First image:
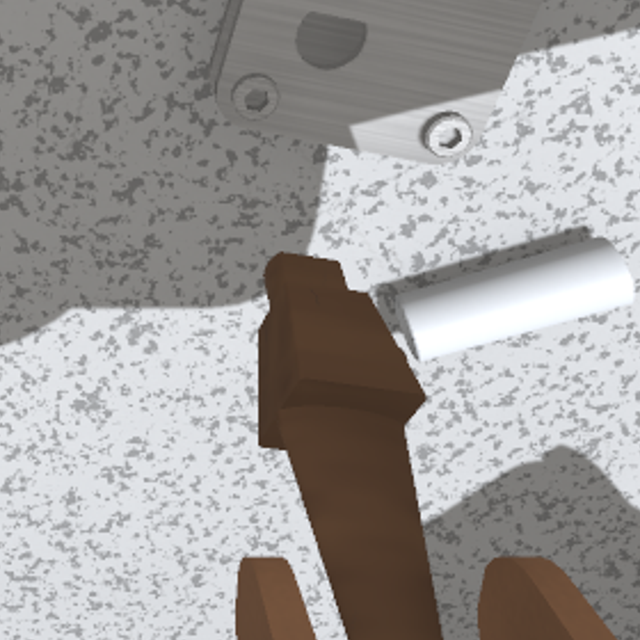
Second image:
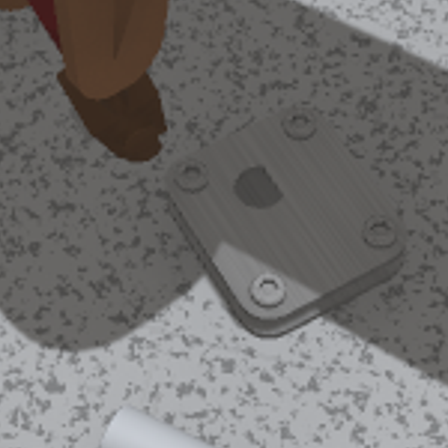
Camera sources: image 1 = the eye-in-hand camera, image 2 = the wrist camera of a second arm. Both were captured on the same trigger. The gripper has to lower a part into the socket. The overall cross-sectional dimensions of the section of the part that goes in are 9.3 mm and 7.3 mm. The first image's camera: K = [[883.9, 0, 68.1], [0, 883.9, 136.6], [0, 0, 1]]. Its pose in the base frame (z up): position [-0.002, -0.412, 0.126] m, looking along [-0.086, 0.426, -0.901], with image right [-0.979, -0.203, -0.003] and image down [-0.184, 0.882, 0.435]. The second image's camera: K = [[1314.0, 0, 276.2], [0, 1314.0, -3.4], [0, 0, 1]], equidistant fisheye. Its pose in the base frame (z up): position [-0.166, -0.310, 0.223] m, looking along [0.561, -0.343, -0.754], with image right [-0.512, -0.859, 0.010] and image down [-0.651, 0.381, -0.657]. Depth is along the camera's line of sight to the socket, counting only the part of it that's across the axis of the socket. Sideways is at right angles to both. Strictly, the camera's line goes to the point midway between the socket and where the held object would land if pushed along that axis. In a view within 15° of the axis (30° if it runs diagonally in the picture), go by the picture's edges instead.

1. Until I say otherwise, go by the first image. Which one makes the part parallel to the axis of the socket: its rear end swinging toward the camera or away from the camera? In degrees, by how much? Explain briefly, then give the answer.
If it were straight, the part would be seen about 37° from end-on
It's seen about 50° from end-on
Its rear end leans 50 - 37 = 13° away from the camera, so its tip points toward the camera
Answer: 13 degrees toward

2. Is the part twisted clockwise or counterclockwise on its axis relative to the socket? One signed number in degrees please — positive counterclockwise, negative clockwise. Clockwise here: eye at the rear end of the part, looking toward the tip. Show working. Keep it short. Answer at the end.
Across its tip, its midline runs from (267, 264) to (335, 274)
Matched to the socket, that would run from (266, 264) to (335, 274)
So it's rolled about 0°
Answer: 0

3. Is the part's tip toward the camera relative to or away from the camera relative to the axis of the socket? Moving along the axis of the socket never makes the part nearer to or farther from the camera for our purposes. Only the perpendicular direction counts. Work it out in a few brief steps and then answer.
The first image: tip at (301, 269), socket at (331, 37)
The second image: tip at (140, 139), socket at (260, 186)
Let g be the gap along the axis, d the offset away from the first image's camera, and s the offset to the right in the first image
s ≈ -17.8 mm
In the first image it looks 20.3 mm out along the axis: 0.42 g + 0.89 d + 0.15 s = 20.3
In the second image it looks 8.1 mm out along the axis: 0.54 g - 0.81 d - 0.23 s = 8.1
Solving: g = 27.0 mm, d = 13.1 mm
Answer: Away

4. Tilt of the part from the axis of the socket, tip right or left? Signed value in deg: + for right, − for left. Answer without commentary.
8

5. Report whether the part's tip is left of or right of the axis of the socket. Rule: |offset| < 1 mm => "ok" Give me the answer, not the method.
Left
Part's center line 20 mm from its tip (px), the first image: (338, 414)
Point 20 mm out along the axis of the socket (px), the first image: (376, 93)
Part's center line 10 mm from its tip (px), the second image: (125, 114)
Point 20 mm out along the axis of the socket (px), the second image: (260, 126)
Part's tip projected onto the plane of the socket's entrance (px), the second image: (151, 219)
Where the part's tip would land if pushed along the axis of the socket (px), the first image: (259, 167)

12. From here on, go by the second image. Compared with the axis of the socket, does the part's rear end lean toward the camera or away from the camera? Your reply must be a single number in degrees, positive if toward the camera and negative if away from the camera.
8

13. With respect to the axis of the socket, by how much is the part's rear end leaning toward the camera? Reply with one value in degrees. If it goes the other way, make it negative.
8
